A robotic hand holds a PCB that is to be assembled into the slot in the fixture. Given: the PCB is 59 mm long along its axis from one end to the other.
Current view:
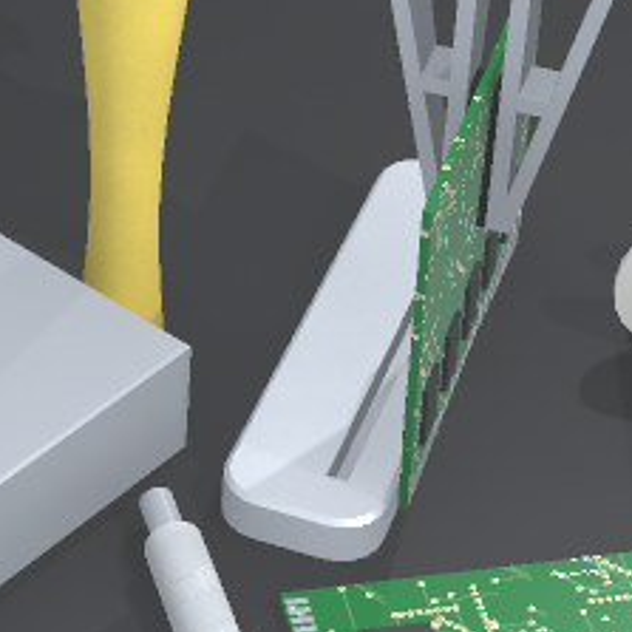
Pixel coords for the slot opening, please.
(407, 331)

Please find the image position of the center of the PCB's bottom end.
(461, 359)

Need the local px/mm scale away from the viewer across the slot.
3.7

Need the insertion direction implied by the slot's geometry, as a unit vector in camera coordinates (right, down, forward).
[-0.04, 0.82, 0.57]

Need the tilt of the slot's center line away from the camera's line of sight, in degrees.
51

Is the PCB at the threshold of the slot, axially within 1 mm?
yes

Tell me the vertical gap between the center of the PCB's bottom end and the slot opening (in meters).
0.0002

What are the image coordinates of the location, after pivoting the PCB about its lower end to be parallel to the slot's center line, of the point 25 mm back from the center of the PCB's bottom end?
(475, 244)

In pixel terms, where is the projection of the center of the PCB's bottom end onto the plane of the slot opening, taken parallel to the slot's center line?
(460, 360)

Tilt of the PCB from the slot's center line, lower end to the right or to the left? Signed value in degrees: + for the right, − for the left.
1

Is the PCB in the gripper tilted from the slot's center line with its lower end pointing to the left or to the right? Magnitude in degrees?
1 deg right

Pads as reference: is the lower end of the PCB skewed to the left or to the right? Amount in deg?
1 deg right

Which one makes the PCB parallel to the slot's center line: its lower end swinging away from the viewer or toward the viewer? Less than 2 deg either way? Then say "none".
none

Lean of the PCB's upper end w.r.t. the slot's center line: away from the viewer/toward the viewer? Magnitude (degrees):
0 deg

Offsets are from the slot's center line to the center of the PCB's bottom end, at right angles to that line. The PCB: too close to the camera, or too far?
Too close

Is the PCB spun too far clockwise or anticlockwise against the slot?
anticlockwise

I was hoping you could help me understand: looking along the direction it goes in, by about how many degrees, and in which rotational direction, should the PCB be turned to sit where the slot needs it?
2° clockwise
